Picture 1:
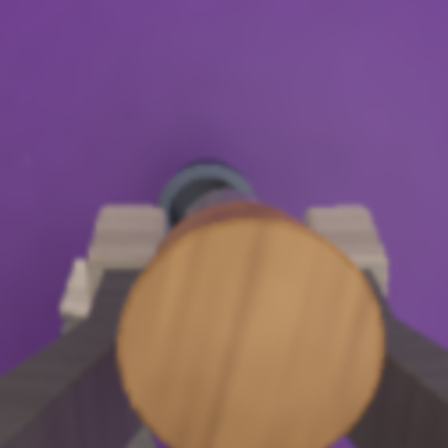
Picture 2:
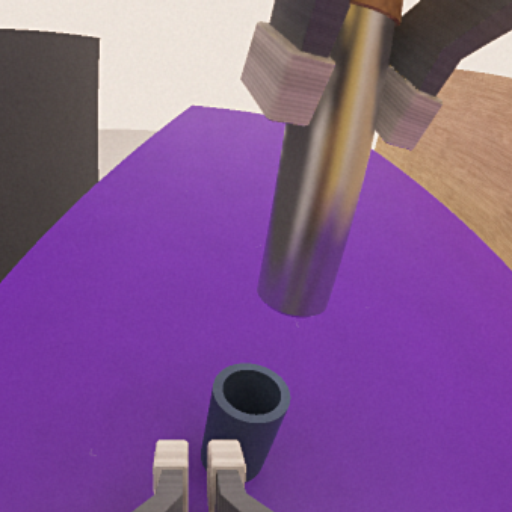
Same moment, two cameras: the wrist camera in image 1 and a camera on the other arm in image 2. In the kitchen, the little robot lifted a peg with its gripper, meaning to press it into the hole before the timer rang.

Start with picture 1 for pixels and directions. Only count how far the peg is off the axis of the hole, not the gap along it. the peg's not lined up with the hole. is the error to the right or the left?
to the right

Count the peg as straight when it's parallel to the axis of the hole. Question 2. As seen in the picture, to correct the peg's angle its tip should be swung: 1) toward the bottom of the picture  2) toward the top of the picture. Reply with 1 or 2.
2

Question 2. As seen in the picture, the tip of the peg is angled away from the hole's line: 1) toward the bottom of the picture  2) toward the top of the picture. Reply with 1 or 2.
1
